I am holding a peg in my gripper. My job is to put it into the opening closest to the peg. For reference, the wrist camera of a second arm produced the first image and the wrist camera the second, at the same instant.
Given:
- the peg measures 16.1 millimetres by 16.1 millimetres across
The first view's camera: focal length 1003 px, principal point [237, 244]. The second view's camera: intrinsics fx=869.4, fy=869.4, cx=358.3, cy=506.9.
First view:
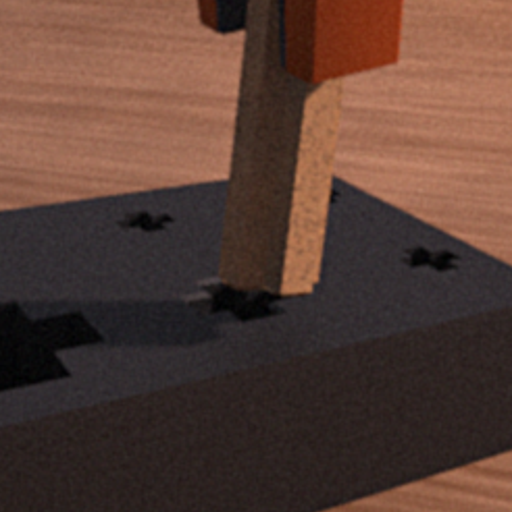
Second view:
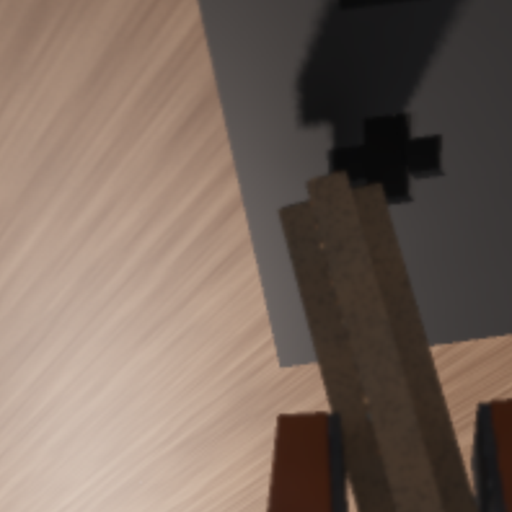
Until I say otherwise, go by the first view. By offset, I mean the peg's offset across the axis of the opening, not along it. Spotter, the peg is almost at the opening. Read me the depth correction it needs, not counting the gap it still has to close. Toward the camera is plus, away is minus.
-9 mm

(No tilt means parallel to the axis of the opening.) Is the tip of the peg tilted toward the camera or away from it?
toward

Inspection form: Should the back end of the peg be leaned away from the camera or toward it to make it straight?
The back end should be leaned 10° toward the camera.
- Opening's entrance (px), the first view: [239, 296]
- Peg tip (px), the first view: [267, 285]
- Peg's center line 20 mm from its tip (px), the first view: [282, 166]
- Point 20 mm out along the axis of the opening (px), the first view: [242, 189]
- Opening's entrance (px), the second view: [388, 163]
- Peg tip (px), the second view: [329, 202]
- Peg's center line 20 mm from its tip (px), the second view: [361, 317]
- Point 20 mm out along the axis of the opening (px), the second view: [409, 265]
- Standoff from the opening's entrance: 6 mm
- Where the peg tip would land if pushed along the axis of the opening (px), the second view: [324, 170]
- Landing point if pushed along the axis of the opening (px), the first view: [266, 319]

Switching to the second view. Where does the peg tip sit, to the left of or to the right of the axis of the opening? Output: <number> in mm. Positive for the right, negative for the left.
-10

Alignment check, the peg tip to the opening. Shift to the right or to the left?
Right
